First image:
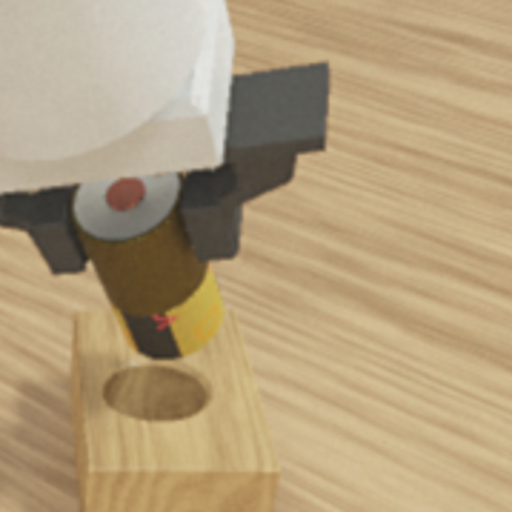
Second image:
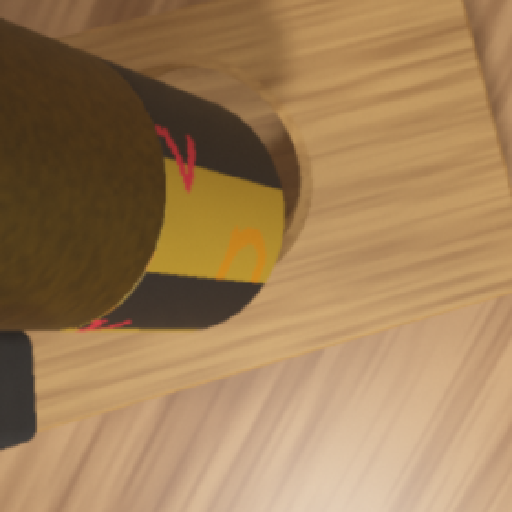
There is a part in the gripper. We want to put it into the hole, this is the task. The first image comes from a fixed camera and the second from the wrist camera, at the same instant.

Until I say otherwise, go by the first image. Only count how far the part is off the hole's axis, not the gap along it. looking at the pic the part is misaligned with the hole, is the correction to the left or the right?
to the left

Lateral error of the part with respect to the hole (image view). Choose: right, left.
Right

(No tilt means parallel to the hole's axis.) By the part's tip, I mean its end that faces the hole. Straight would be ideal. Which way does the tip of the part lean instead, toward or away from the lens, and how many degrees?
Away from the lens, 26°

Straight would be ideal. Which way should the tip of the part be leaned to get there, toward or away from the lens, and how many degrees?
Toward the lens, 26°

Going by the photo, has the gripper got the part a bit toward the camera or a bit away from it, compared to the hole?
A bit away from the camera, 1.4 mm.

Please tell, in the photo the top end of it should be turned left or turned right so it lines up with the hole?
right

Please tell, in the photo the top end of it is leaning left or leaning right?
left
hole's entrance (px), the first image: (154, 388)
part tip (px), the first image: (173, 317)
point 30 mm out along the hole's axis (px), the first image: (163, 309)
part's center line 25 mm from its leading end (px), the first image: (155, 271)
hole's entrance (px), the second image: (190, 176)
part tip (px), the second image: (181, 215)
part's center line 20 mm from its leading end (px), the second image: (77, 195)
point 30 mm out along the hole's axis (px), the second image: (161, 196)
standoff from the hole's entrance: 26.6 mm
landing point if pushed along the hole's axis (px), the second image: (203, 194)
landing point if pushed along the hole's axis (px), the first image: (164, 386)
